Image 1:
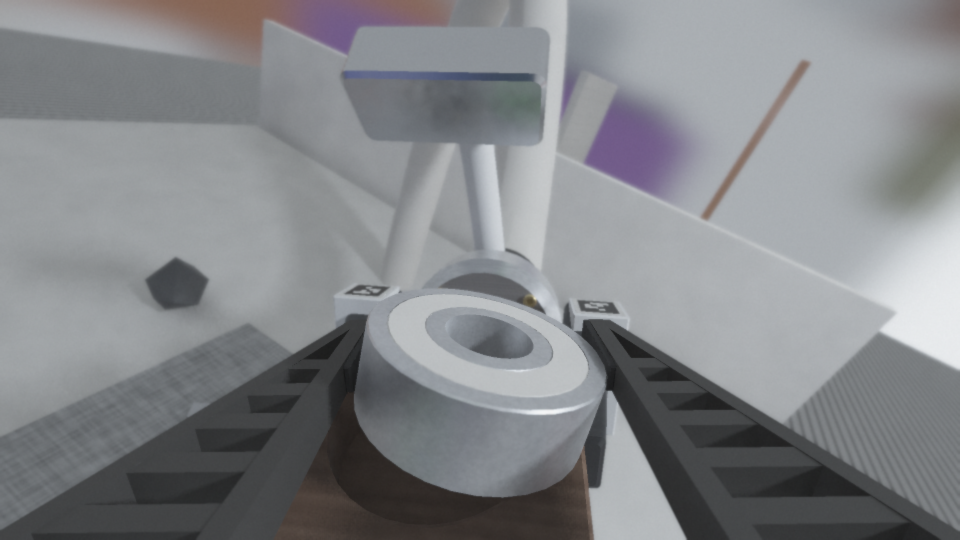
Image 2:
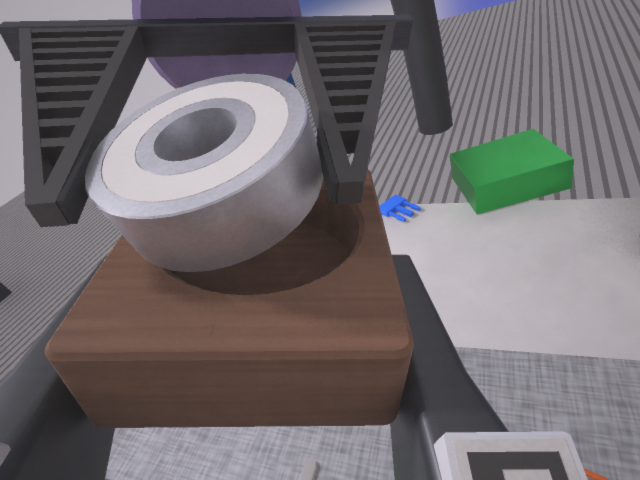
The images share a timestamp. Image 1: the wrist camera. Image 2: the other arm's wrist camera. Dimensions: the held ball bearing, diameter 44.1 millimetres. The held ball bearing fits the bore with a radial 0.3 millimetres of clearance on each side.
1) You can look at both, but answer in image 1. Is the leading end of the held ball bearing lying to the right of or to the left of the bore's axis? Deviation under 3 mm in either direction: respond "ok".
Right
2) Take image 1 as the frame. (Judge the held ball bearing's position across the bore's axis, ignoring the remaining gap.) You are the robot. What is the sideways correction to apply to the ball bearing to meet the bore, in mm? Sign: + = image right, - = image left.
-6.7 mm
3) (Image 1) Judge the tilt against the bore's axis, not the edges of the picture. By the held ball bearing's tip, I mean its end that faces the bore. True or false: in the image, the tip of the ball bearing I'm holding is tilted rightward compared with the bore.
False
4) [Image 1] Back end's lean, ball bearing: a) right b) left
a
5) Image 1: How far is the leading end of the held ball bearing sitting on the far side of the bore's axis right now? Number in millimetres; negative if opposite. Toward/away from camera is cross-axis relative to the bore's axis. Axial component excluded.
-4.0
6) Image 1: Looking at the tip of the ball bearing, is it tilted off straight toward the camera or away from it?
Toward
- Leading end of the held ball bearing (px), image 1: [471, 401]
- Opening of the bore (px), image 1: [438, 413]
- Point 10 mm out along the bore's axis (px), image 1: [436, 377]
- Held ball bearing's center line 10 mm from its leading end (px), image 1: [483, 357]
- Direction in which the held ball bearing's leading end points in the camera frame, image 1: [-0.24, 0.93, 0.28]
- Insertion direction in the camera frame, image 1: [-0.01, 0.88, 0.47]
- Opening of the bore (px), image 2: [260, 220]
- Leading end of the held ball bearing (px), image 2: [225, 189]
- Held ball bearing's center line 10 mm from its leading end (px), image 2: [205, 153]
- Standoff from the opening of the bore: 6.7 mm
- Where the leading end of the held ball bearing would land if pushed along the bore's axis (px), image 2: [229, 215]
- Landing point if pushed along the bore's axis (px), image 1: [471, 425]
